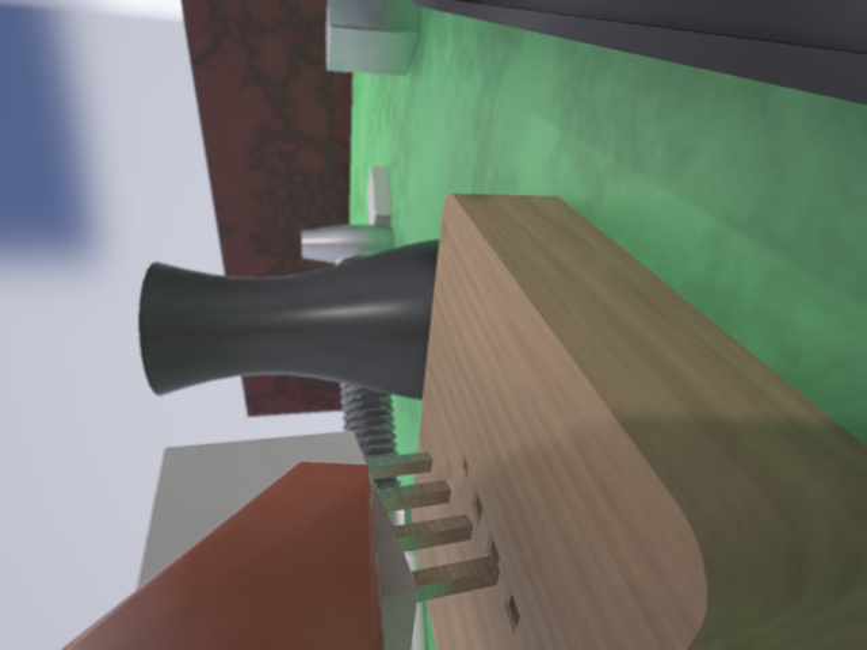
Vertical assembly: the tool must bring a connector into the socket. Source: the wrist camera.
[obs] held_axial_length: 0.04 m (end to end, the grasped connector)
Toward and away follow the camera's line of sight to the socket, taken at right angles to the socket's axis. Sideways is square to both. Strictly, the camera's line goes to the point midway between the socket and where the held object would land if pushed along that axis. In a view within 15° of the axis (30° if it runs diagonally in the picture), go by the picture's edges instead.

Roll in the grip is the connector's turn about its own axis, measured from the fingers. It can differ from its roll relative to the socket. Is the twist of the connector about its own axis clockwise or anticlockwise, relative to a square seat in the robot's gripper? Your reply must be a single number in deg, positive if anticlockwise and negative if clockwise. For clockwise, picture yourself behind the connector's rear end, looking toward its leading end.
-9

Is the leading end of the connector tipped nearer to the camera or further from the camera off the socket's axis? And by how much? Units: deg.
Further, 8°

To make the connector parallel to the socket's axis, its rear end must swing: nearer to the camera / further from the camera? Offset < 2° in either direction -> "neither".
Further

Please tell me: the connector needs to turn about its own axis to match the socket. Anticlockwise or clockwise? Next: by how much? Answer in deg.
Clockwise, 12°

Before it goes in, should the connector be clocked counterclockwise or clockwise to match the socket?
clockwise

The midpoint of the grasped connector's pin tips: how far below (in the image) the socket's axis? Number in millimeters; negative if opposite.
-3.2

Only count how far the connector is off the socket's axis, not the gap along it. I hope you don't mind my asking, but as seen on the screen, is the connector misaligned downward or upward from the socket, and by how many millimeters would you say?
Upward, 3.2 mm

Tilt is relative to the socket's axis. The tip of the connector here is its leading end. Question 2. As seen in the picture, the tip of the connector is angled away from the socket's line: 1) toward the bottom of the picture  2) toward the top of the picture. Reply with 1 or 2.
2
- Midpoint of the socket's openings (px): [484, 529]
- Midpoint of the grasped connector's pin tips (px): [457, 508]
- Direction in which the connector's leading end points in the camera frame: [0.93, -0.02, 0.36]
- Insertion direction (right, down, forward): [0.97, -0.03, 0.22]
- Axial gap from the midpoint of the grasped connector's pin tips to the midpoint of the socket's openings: 3.8 mm
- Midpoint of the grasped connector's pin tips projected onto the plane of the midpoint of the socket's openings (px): [482, 505]
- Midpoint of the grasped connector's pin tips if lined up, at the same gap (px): [459, 532]
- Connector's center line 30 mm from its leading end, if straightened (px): [239, 532]
